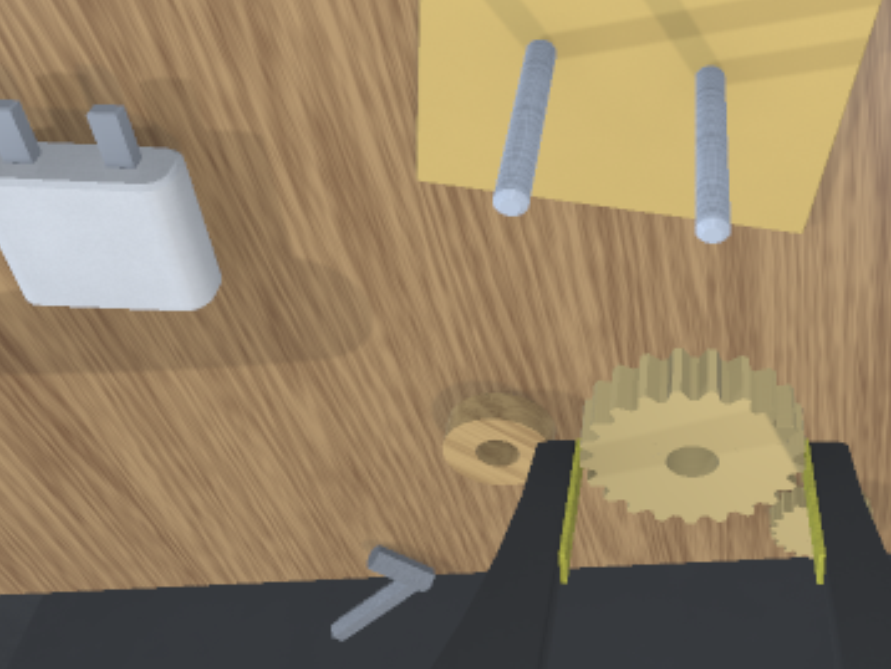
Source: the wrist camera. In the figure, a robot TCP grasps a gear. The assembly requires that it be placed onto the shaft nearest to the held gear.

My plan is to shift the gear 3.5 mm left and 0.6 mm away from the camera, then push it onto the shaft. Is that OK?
Not yet. That move goes the wrong way. Shift the gear 3.5 mm right and 0.6 mm away from the camera. Then guide it straight on.
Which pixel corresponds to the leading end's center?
[692, 419]
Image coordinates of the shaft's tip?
[713, 235]
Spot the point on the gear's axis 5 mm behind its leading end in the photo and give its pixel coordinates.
[692, 448]
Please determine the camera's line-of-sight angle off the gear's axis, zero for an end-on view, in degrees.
53
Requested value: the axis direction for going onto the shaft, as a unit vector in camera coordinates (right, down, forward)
[0.00, -0.65, 0.76]
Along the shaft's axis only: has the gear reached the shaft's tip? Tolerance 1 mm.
No
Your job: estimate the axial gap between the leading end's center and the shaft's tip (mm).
40.6
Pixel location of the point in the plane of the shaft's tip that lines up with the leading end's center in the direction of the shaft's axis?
[693, 233]
